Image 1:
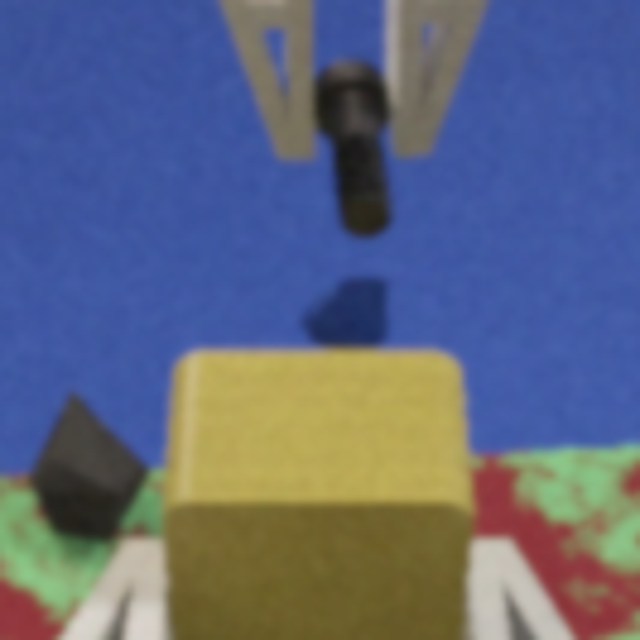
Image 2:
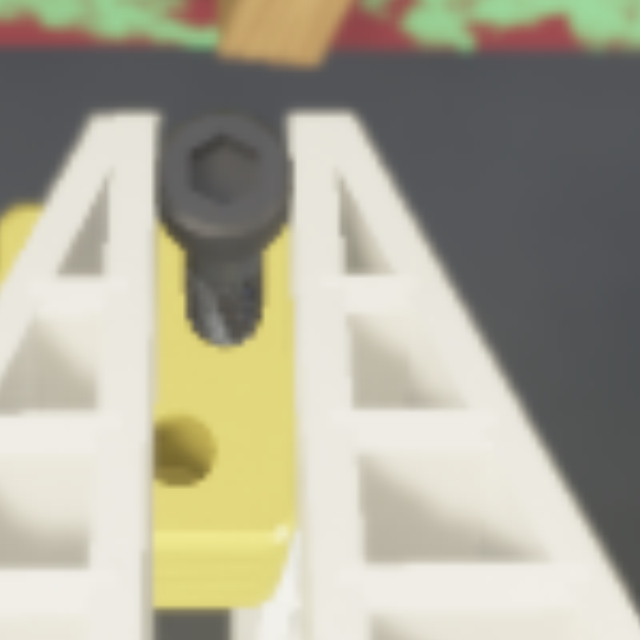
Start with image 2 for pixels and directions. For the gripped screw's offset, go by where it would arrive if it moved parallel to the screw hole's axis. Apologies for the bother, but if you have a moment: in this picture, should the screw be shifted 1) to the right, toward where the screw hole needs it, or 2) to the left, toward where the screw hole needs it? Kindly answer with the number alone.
2
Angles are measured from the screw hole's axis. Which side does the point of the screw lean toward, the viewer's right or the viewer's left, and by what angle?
The viewer's right, 3°
